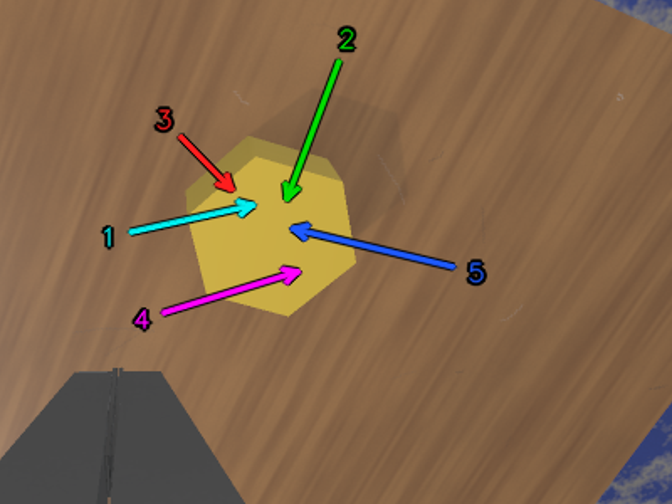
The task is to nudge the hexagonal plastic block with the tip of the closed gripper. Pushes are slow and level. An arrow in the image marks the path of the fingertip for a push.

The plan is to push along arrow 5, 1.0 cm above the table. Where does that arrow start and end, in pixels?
From (452, 266) to (293, 228)

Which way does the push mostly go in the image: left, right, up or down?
left

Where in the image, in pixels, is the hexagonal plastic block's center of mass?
(268, 225)

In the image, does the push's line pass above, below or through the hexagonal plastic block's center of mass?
Through it

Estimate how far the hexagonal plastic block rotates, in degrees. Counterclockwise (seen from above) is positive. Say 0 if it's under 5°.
0
